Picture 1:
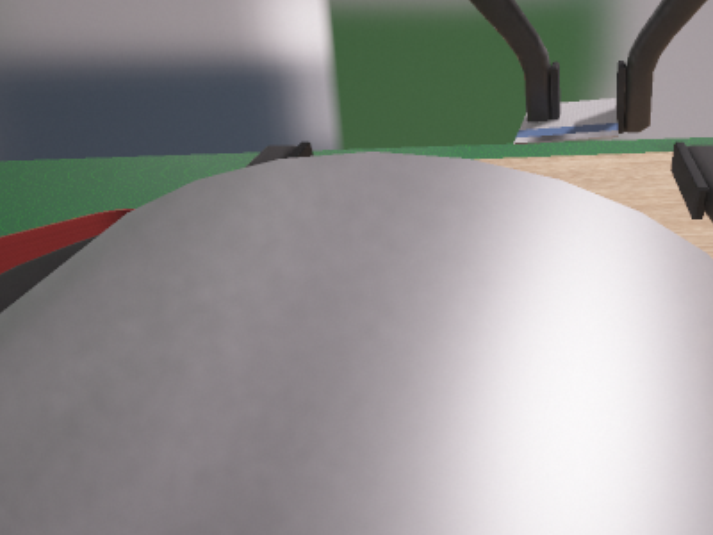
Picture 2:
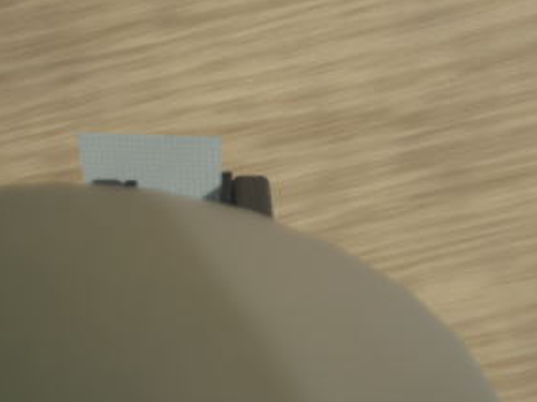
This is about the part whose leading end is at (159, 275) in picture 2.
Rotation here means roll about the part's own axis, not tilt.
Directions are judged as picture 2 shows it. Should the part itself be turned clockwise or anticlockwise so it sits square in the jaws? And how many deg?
anticlockwise, 4.8 degrees
